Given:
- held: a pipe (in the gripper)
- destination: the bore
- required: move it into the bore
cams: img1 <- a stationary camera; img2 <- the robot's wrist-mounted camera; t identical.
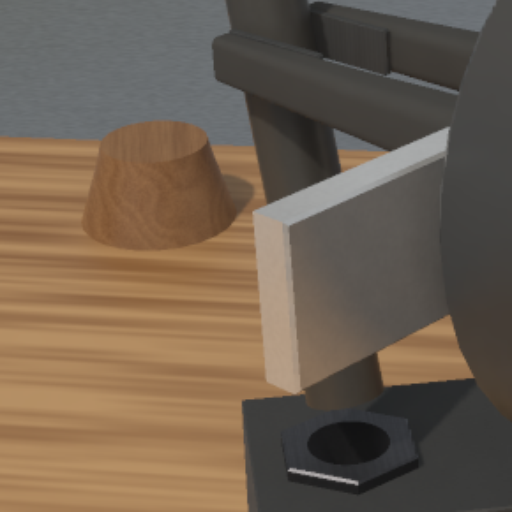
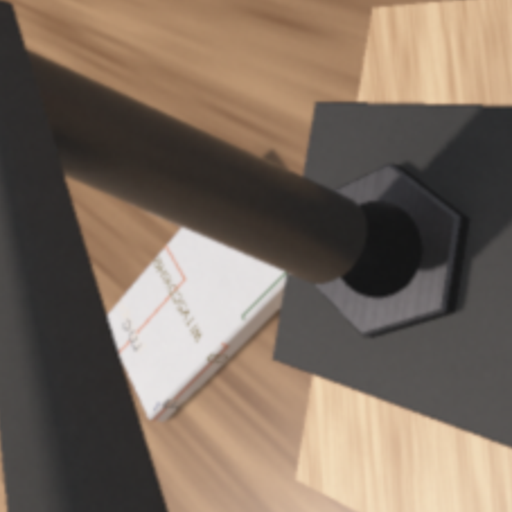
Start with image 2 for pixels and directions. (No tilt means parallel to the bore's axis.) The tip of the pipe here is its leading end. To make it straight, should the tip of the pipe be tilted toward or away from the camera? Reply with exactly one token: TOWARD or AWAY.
AWAY

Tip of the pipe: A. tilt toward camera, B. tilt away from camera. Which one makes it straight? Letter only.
B

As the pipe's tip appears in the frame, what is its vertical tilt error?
Tip tilted down
